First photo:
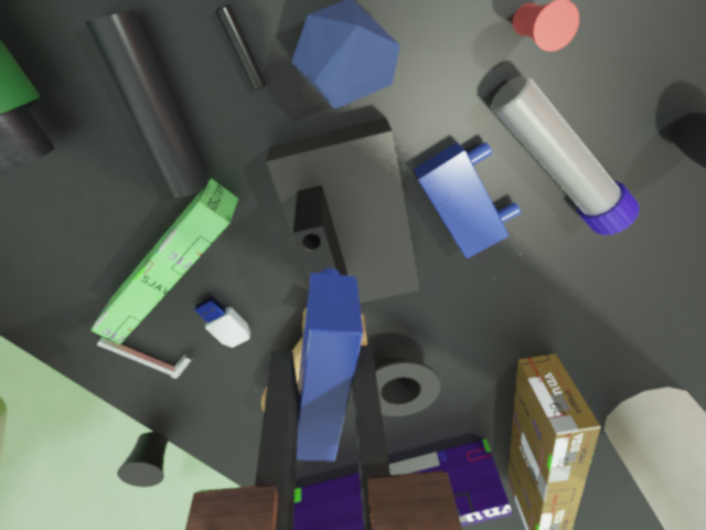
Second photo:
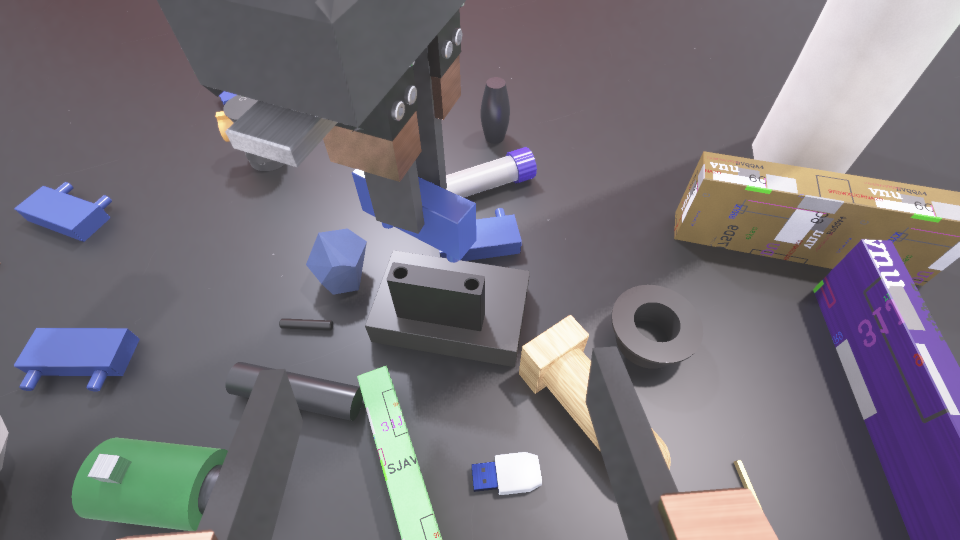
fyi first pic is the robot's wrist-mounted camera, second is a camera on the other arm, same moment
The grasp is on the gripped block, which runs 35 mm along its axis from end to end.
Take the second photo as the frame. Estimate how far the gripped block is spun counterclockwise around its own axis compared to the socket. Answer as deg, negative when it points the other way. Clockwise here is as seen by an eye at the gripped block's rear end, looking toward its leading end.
-22
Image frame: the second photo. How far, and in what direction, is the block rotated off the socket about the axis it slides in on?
22 degrees clockwise
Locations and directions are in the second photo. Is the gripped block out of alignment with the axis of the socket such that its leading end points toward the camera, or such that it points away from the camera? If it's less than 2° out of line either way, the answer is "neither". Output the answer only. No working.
neither
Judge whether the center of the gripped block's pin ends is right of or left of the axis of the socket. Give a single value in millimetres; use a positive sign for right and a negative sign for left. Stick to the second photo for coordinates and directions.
-4.5
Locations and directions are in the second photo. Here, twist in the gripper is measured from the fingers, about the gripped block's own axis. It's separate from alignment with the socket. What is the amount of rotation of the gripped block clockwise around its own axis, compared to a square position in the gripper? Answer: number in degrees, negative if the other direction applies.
+10
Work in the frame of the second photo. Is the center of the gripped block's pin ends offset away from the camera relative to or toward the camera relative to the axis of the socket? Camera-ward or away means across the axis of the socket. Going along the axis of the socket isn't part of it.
away
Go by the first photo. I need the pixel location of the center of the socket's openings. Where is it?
(324, 281)
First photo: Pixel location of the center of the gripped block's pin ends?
(322, 319)
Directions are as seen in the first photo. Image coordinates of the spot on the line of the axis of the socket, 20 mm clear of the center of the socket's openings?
(325, 313)
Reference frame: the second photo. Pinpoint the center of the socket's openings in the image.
(435, 278)
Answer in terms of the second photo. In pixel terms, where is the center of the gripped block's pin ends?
(420, 240)
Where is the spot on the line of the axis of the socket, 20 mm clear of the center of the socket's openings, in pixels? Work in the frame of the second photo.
(432, 254)
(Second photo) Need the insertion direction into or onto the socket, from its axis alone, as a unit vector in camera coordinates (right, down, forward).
[0.01, 0.59, 0.81]
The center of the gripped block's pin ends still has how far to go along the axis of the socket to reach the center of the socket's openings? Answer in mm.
28.8 mm
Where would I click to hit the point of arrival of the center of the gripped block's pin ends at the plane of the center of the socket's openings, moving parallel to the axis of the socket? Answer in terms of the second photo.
(426, 276)
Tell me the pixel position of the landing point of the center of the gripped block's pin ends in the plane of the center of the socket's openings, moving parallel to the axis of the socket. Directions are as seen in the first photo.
(322, 271)
